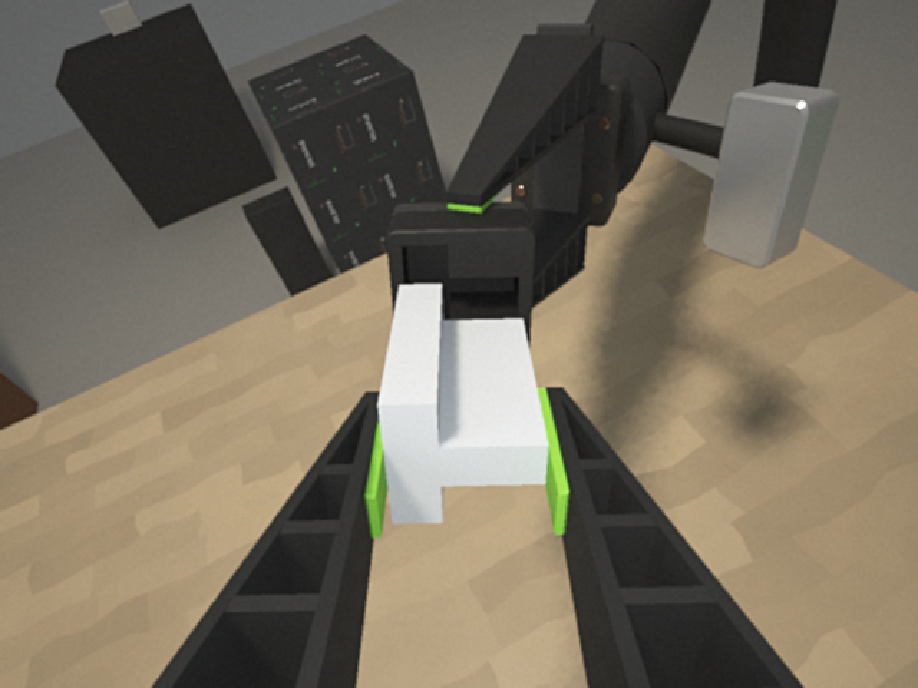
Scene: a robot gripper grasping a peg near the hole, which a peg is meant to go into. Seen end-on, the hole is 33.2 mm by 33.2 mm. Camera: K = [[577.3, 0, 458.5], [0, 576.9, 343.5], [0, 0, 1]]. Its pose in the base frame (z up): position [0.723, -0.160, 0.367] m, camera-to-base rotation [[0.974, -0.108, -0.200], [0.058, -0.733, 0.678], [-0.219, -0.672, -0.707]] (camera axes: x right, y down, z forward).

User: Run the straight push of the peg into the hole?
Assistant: Yes. It's lined up and straight, so push it straight in.
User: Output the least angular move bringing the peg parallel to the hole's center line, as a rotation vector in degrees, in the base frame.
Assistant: [0, 0, 0]
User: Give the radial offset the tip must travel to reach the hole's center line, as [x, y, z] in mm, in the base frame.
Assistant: [0.0, 0.0, 0.0]
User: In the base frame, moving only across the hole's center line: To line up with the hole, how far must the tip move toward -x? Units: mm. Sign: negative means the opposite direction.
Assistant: 0.0
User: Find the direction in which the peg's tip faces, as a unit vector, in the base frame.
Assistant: [-0.12, 0.96, -0.24]
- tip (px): x=463, y=336
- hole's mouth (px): x=462, y=297
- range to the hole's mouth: 17.0 cm
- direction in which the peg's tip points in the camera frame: [-0.01, -0.53, 0.85]
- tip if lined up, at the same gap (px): x=463, y=336
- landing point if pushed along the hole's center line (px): x=462, y=297
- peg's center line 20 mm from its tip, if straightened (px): x=464, y=381
